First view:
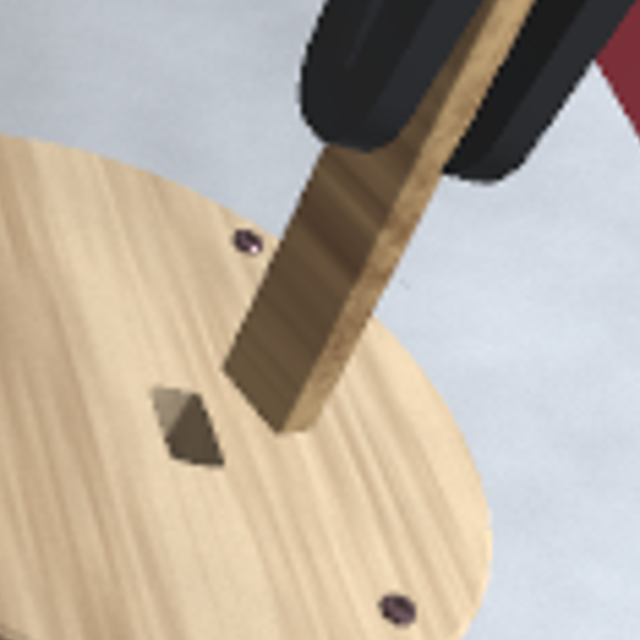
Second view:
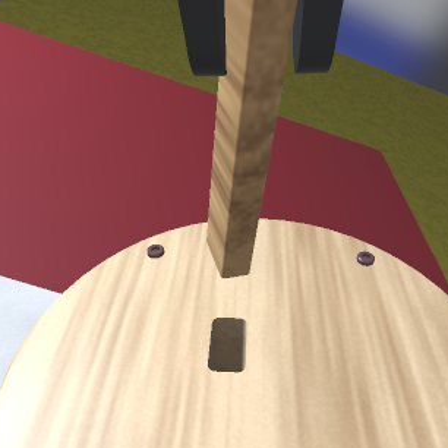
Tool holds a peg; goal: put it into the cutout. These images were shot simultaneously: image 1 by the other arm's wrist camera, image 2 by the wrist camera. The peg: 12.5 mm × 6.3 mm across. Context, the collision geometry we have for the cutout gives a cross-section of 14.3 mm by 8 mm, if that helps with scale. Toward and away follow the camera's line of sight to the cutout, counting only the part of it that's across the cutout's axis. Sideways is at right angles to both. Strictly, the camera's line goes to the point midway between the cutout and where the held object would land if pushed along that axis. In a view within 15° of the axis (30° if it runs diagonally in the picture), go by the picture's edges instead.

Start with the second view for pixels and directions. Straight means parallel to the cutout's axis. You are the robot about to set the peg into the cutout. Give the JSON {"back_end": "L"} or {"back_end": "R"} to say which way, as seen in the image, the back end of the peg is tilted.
{"back_end": "R"}
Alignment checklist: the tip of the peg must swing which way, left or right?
right
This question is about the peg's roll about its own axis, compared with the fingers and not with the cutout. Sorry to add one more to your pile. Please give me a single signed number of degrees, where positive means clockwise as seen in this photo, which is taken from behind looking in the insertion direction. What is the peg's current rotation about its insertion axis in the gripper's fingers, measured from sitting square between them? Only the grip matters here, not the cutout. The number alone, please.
-20
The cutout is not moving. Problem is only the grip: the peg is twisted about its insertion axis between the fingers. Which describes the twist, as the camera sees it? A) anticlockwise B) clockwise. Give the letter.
A
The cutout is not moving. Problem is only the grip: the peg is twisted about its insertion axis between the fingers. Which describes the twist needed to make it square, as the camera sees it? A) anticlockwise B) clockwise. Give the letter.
B
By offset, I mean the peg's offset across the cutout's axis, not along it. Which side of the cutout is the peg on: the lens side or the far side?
the far side
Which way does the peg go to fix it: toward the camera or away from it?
Toward the camera, 11.0 mm.
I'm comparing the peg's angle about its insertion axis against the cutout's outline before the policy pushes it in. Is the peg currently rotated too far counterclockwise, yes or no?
Yes.
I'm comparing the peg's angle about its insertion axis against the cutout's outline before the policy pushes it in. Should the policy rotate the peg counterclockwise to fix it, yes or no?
No.
